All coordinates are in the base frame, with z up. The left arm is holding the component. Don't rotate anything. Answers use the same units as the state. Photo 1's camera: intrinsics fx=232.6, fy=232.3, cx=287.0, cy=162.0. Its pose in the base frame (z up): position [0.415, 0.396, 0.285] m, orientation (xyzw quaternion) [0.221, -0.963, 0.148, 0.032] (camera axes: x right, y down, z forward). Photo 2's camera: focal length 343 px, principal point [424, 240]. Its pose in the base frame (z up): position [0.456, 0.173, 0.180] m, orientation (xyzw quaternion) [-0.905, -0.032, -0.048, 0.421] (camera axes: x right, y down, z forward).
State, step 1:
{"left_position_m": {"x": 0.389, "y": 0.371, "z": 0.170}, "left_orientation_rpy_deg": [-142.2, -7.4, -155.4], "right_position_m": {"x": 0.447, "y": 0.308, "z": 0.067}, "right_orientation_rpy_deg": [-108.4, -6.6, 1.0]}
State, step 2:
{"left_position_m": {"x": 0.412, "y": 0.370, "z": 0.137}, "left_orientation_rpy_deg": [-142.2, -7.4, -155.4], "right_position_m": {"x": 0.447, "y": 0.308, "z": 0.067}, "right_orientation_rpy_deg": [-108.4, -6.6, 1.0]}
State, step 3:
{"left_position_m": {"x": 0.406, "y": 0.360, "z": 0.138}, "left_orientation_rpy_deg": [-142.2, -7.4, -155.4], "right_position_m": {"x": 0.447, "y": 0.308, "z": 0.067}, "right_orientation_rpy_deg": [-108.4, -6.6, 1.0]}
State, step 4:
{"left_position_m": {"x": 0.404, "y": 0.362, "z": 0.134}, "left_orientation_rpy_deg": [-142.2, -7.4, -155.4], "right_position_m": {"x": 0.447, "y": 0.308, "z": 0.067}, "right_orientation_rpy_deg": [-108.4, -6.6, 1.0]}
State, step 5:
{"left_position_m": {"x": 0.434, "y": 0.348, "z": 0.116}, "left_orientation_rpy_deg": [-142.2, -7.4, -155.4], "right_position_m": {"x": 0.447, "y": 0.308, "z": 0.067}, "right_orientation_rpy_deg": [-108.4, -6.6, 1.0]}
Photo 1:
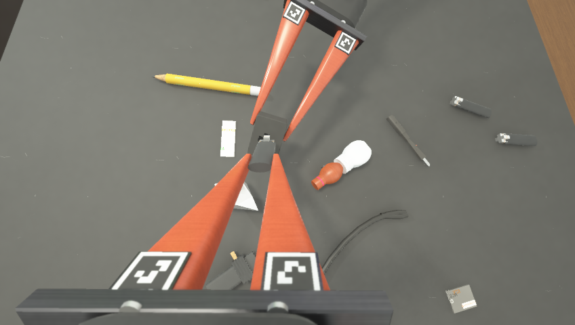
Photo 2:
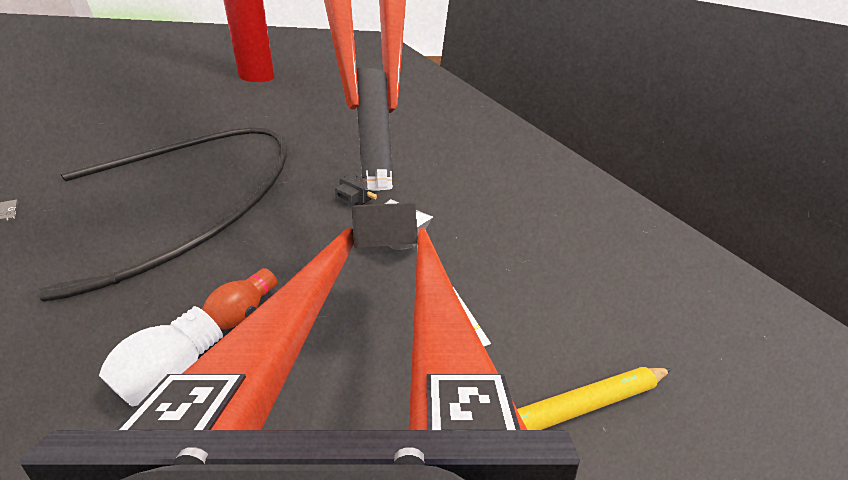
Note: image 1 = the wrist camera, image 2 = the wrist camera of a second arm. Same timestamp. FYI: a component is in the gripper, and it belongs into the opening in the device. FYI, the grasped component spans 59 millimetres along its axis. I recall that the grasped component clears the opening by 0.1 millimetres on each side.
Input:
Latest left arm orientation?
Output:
[-142.2, -7.4, -155.4]
